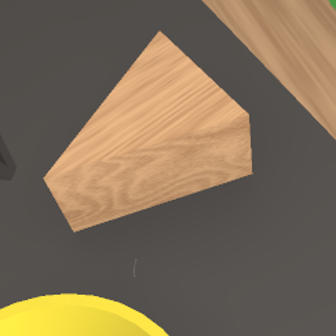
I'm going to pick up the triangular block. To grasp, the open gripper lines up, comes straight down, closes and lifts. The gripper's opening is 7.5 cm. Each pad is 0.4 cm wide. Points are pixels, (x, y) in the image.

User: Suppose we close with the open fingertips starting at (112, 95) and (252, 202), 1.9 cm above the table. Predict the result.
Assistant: It's held firmly, and lifts cleanly.
